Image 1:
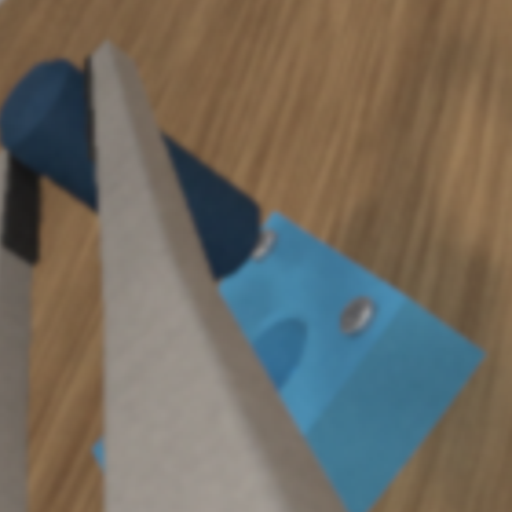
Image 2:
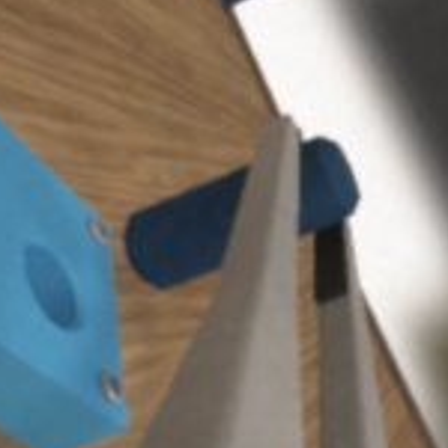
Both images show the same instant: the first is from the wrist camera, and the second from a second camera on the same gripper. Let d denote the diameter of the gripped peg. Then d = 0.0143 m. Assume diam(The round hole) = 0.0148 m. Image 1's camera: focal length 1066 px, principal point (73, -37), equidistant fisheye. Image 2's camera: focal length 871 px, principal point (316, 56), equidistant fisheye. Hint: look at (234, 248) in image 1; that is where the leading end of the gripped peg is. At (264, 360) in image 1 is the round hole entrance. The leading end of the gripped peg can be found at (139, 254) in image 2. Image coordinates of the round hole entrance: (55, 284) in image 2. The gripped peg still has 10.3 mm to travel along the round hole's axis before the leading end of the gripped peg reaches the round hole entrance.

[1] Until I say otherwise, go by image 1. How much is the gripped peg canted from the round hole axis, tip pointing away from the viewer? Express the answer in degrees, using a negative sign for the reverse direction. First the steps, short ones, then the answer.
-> If it were straight, the gripped peg would be seen about 64° from end-on
It's seen about 60° from end-on
Its tail end leans 64 - 60 = 4° toward the viewer, so its tip points away from the viewer
=> 4

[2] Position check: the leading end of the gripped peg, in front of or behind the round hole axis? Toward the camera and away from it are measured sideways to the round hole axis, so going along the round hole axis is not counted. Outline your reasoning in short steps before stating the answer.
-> Image 1: tip at (234, 248), round hole at (264, 360)
Image 2: tip at (139, 254), round hole at (55, 284)
Let g be the gap along the axis, d the offset away from image 1's camera, and s the offset downward in image 1
s ≈ -10.8 mm
In image 1 it looks 12.3 mm out along the axis: 0.86 g + 0.51 d + 0.02 s = 12.3
In image 2 it looks 1.4 mm across the axis (down is positive): -0.77 d - 0.64 s = 1.4
Solving: g = 10.3 mm, d = 7.2 mm
=> Behind

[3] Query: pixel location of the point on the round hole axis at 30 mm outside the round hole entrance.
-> (95, 249)

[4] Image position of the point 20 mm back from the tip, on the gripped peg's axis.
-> (129, 172)

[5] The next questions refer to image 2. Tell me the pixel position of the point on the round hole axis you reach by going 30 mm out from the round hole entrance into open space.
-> (216, 209)

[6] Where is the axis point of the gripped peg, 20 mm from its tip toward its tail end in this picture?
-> (243, 213)

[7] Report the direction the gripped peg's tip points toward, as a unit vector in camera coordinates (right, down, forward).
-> [-0.90, 0.40, 0.14]

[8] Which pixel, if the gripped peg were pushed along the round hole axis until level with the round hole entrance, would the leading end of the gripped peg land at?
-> (90, 277)

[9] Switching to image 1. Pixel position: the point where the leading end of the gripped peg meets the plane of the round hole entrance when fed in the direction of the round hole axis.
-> (286, 283)
